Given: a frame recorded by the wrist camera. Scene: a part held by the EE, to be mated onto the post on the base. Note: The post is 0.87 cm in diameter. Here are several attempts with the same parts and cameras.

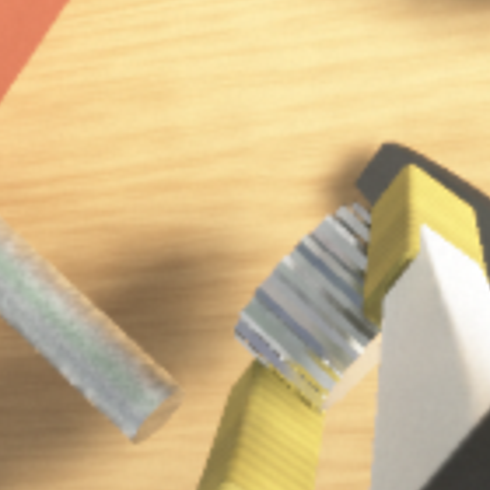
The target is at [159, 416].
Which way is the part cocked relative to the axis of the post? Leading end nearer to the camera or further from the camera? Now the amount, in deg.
nearer, 2.6°
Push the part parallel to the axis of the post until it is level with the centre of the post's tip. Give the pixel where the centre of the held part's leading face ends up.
[282, 257]

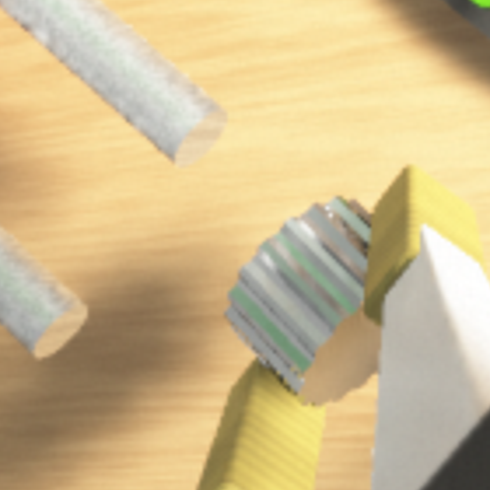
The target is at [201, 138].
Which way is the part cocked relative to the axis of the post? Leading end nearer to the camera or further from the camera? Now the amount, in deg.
further, 11.3°
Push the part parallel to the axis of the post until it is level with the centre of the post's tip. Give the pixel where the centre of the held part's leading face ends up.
[186, 167]

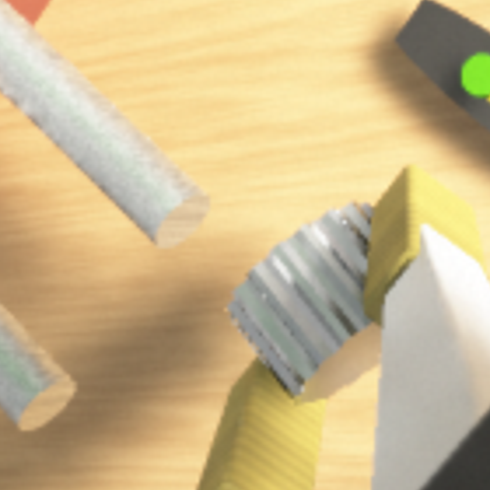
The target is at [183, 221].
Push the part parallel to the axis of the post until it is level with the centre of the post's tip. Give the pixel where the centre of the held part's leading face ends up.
[212, 178]

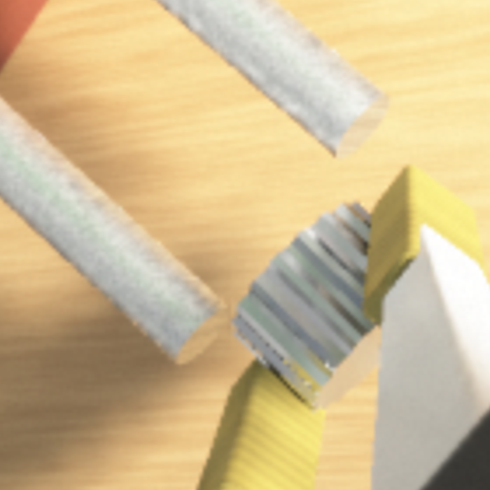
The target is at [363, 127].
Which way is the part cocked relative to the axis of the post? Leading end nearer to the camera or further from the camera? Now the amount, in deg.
further, 0.9°
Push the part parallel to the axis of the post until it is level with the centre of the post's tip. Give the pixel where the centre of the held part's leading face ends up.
[281, 254]

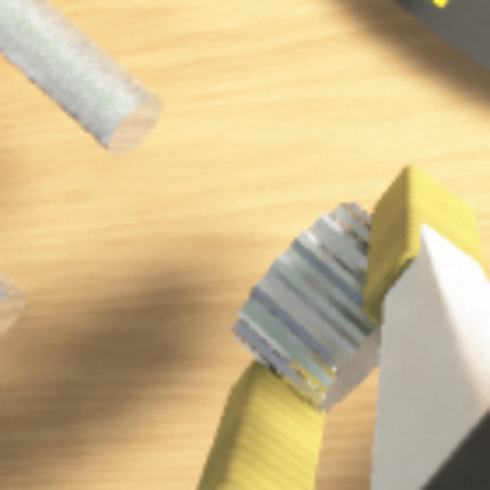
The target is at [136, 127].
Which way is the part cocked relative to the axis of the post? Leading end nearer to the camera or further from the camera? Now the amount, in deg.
0.0°
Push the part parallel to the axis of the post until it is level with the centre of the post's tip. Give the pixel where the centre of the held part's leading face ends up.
[136, 127]

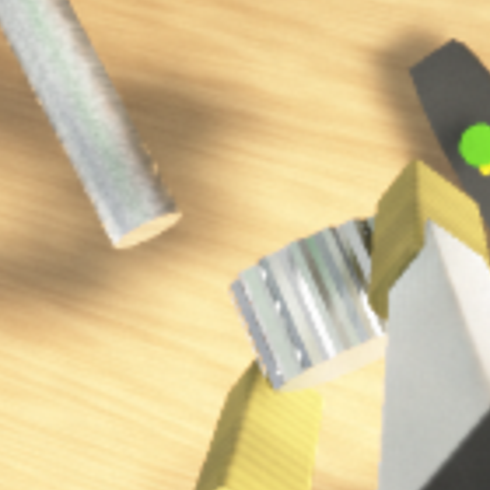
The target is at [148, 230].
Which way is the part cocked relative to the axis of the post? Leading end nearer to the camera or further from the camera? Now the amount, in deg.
further, 4.2°
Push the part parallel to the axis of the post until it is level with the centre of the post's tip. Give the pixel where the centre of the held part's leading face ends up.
[262, 162]

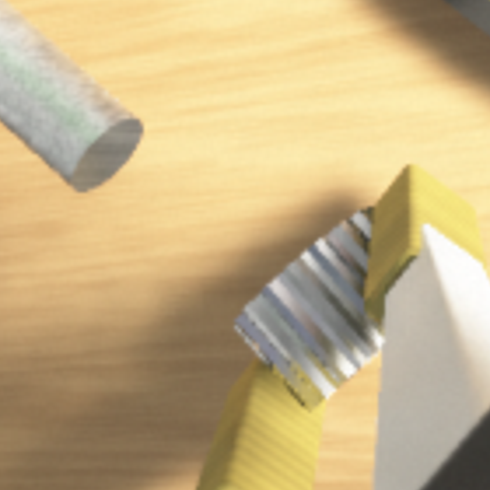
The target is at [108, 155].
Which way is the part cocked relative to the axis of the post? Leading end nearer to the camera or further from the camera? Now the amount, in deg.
nearer, 8.0°
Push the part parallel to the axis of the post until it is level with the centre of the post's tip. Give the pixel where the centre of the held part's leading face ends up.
[223, 195]

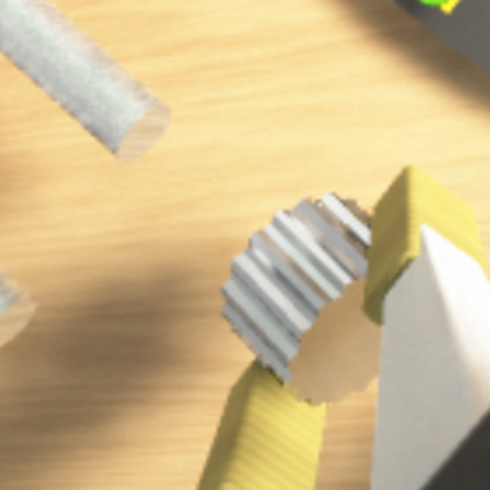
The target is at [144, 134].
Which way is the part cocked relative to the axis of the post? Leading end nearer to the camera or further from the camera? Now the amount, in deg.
further, 20.3°
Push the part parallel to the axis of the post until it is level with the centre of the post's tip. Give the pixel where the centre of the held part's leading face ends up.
[150, 136]
